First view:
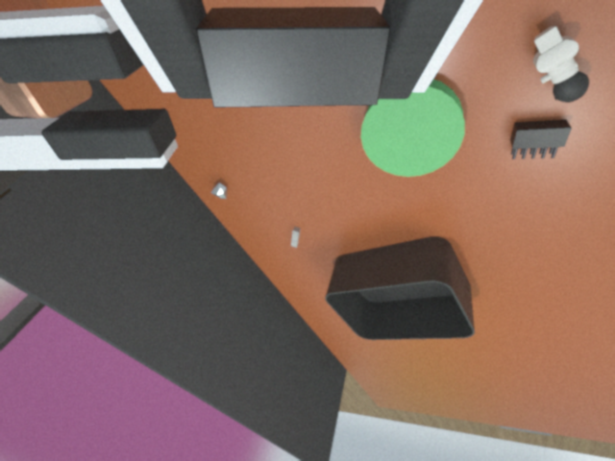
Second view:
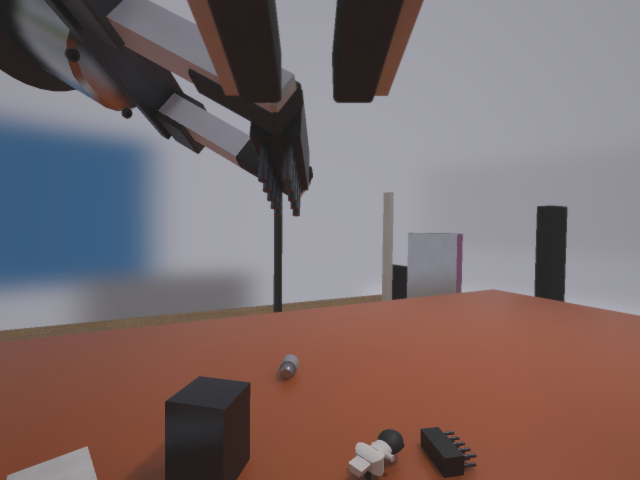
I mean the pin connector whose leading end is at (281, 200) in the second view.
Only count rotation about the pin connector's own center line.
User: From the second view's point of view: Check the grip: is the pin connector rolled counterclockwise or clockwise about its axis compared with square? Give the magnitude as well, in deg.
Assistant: clockwise, 1 deg
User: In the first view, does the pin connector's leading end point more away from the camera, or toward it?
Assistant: away
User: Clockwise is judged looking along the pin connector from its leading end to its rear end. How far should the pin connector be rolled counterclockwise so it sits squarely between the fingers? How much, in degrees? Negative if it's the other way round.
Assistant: 1
